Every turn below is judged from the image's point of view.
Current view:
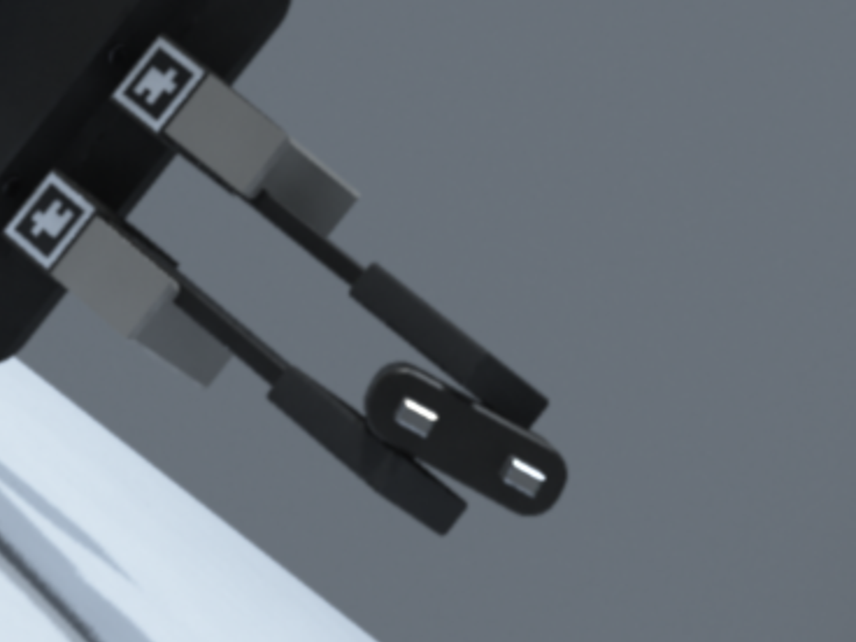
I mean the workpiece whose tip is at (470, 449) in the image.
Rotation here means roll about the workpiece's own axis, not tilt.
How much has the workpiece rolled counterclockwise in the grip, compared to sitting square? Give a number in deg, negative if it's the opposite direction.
9
